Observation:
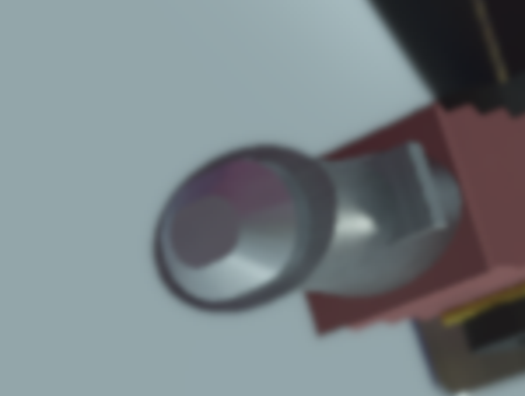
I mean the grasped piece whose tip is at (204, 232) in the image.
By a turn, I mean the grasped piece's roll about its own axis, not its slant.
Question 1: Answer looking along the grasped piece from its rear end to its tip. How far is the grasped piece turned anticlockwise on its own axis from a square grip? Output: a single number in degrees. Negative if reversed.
0

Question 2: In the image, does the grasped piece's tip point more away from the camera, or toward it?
Toward
